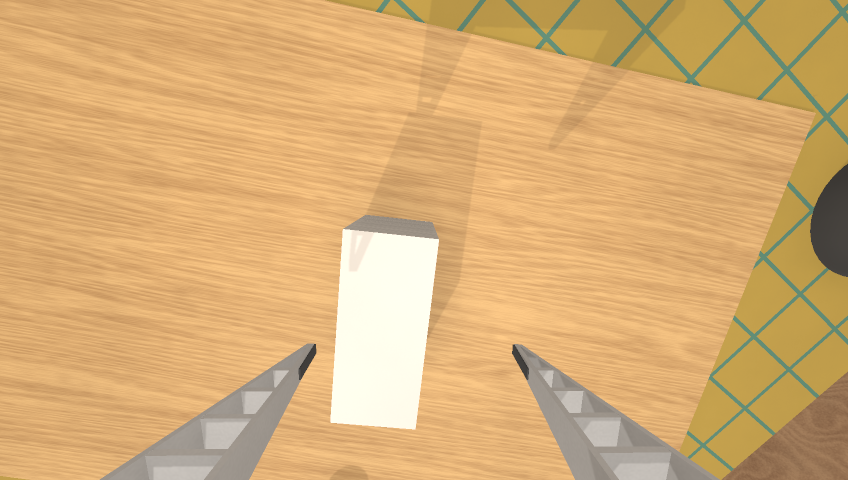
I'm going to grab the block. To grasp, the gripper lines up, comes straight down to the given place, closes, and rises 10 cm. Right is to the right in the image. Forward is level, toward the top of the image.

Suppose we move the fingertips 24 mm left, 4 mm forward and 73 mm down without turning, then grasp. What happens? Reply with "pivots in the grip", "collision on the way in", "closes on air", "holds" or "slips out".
holds

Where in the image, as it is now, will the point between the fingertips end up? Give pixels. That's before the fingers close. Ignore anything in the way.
[377, 281]

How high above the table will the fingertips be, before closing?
15 mm
